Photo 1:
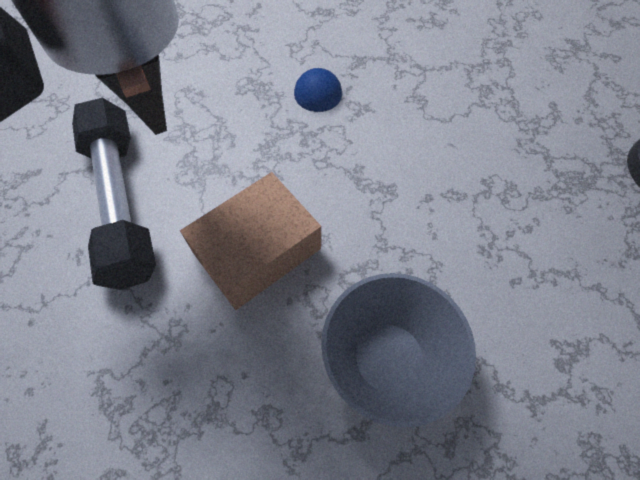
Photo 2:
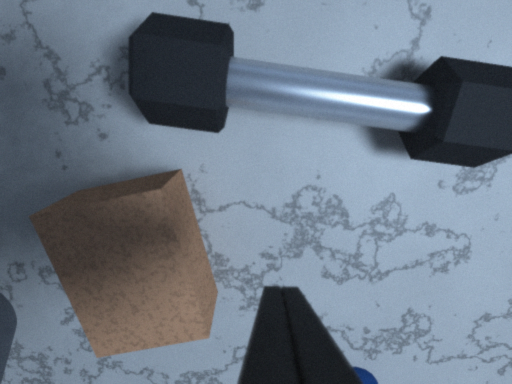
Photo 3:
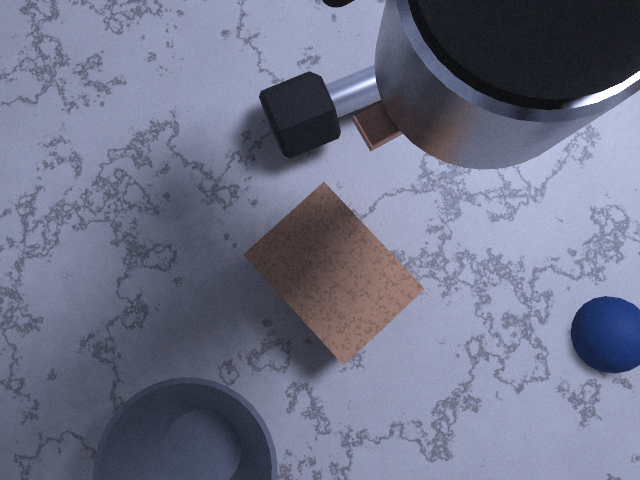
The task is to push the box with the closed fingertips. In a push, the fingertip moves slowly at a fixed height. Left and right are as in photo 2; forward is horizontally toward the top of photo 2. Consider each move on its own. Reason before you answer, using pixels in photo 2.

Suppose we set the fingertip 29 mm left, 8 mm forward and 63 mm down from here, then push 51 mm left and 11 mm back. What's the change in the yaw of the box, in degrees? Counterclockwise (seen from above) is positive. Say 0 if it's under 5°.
Center of mass: (140, 260)
Path: (214, 207) to (120, 226)
Looking along the push, its line passes 30 mm right of the center of mass.
Pushing on the right turns it counterclockwise.
Answer: 28

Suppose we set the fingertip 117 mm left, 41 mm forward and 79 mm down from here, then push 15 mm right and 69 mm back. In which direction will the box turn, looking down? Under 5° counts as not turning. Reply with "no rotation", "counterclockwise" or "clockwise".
Center of mass: (140, 260)
Path: (52, 139) to (100, 253)
Looking along the push, its line passes 22 mm right of the center of mass.
Pushing on the right turns it counterclockwise.
Answer: counterclockwise

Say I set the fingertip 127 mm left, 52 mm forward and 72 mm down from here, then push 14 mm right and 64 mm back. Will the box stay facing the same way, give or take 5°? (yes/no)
Center of mass: (140, 260)
Path: (19, 118) to (71, 234)
Looking along the push, its line passes 29 mm right of the center of mass.
Pushing on the right turns it counterclockwise.
Answer: no

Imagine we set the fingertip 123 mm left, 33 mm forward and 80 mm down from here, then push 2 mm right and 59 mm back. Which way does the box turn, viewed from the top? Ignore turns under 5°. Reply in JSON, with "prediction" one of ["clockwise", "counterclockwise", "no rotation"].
Center of mass: (140, 260)
Path: (46, 153) to (70, 249)
Looking along the push, its line passes 42 mm right of the center of mass.
Pushing on the right turns it counterclockwise.
Answer: {"prediction": "counterclockwise"}

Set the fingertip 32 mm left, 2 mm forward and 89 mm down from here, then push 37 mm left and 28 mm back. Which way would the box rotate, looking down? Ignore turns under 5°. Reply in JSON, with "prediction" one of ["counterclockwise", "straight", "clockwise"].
Center of mass: (140, 260)
Path: (215, 200) to (159, 242)
The line of the push goes through the center of mass.
That leaves almost no lever to turn it.
Answer: {"prediction": "straight"}
